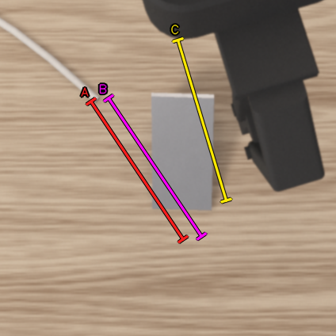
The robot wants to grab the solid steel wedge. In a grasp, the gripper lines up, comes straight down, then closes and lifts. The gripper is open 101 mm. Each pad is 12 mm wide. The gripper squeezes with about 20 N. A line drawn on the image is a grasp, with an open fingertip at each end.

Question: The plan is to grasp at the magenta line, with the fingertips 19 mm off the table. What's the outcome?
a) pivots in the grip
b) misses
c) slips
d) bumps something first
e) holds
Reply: c
